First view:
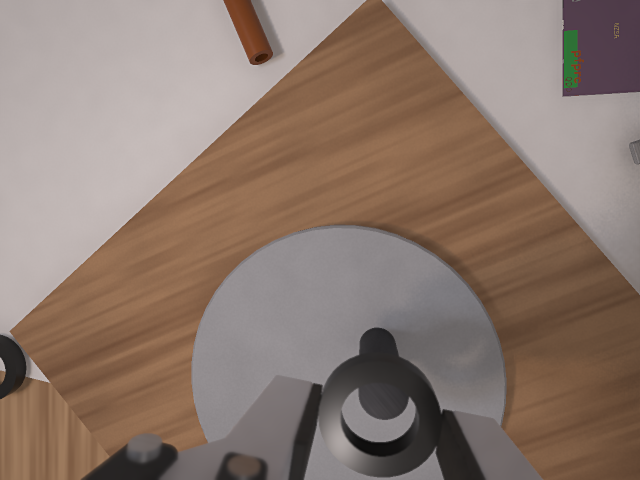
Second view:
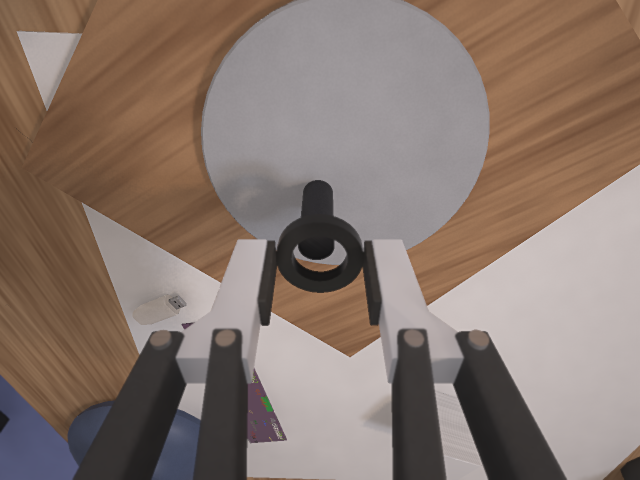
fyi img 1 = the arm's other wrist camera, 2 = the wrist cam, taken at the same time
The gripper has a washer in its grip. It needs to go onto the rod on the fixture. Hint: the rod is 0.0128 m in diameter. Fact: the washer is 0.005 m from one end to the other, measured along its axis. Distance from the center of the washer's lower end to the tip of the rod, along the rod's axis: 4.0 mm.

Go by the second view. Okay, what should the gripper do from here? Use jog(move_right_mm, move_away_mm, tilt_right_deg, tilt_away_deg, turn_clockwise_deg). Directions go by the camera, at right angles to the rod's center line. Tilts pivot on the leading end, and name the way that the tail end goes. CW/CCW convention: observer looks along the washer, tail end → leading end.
jog(-1.3, 1.4, 1, 3, 0)

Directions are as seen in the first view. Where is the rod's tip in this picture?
(383, 395)

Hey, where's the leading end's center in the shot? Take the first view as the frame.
(378, 407)

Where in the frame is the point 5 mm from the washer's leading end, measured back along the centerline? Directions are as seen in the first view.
(379, 419)

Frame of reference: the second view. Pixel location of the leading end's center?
(320, 250)

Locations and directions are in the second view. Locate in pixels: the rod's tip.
(316, 246)

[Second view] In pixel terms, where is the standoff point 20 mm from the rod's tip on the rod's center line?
(314, 286)

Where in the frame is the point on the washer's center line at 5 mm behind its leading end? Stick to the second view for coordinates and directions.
(319, 259)

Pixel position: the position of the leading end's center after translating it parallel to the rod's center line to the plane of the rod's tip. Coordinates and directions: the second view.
(320, 243)

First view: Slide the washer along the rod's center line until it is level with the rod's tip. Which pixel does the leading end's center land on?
(377, 399)

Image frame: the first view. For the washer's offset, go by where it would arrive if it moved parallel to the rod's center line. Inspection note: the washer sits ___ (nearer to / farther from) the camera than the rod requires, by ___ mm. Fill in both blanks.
Farther from, 0.9 mm

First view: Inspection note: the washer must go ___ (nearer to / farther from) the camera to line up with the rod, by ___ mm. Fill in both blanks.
Nearer to, 0.9 mm
